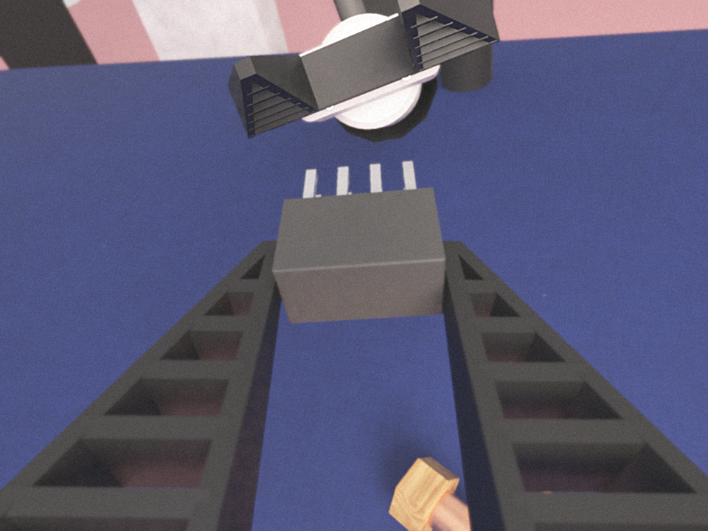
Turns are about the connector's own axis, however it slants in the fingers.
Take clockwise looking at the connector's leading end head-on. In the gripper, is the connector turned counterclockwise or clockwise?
Clockwise

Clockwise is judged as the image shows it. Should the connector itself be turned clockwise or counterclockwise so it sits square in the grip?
Clockwise

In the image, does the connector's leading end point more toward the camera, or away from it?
Away
